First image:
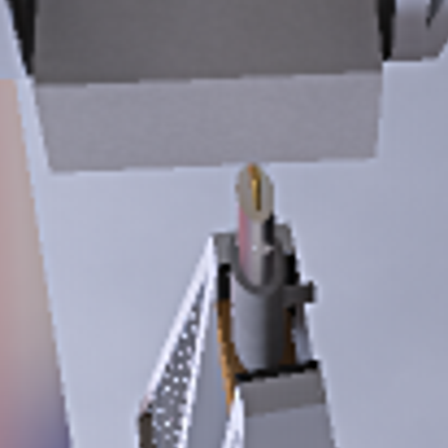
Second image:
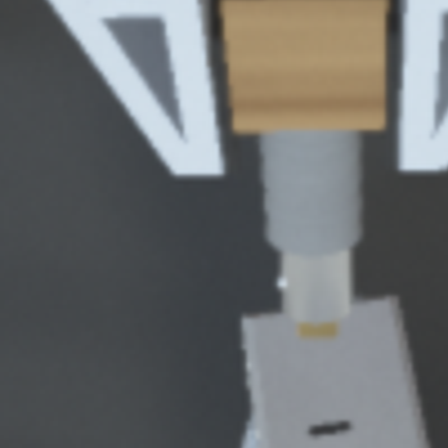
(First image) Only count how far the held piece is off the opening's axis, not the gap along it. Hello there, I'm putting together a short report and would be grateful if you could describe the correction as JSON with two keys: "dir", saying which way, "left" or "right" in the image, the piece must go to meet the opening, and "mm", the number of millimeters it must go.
{"dir": "left", "mm": 5.7}
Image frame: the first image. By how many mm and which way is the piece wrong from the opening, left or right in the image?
5.7 mm right
